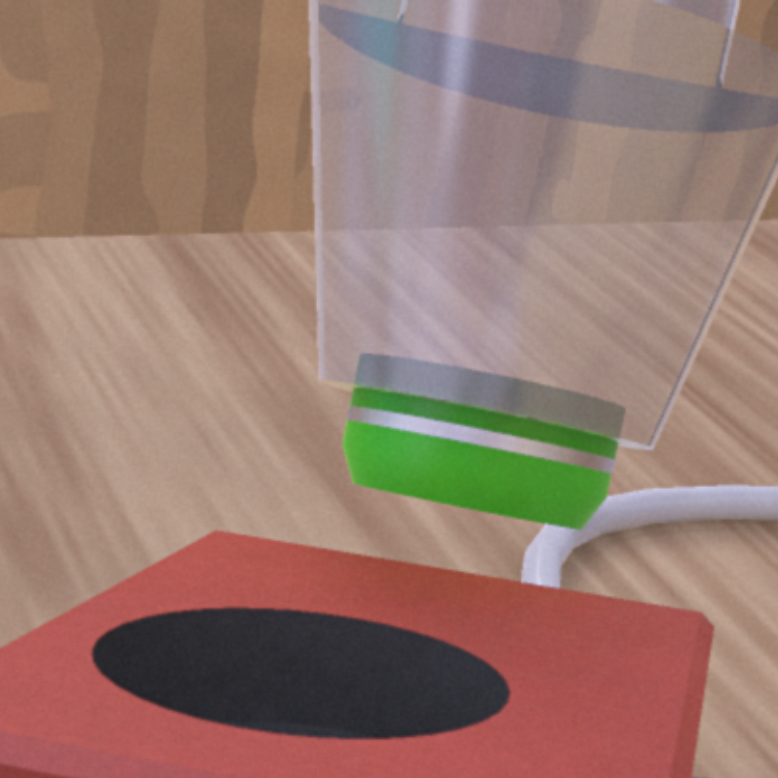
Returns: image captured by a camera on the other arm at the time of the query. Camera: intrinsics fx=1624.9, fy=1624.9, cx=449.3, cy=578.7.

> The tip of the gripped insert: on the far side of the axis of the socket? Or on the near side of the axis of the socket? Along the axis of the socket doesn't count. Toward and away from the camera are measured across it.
far side
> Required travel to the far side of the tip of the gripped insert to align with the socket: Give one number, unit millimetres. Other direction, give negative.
-47
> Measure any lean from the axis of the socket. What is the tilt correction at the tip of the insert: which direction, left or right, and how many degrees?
Right, 4°
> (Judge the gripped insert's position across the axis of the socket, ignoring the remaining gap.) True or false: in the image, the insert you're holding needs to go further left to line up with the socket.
True
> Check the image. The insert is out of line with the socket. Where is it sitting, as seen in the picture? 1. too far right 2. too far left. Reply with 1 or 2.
1
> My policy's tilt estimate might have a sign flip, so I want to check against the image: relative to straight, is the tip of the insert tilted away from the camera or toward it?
The tip is tilted toward the camera.
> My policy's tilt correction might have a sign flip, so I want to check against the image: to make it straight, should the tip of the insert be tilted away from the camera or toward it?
The tip should be tilted away from the camera.
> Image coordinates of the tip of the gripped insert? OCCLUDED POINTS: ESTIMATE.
(467, 506)
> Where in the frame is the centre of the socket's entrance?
(303, 666)
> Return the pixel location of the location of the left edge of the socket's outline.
(96, 640)
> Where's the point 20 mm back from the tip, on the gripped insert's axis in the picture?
(512, 283)
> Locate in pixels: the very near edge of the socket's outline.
(283, 734)
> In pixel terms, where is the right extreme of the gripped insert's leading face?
(581, 529)
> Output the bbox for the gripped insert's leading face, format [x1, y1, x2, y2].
[353, 483, 581, 529]
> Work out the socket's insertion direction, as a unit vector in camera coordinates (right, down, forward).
[-0.13, 0.96, 0.24]
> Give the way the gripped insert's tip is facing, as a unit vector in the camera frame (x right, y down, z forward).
[-0.20, 0.98, 0.06]
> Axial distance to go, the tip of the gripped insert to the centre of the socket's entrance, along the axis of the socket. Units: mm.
2 mm
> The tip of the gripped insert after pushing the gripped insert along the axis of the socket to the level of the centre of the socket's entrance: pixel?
(464, 529)
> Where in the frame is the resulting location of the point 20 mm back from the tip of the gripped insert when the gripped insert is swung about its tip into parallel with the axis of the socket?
(497, 279)
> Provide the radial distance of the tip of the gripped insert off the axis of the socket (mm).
48
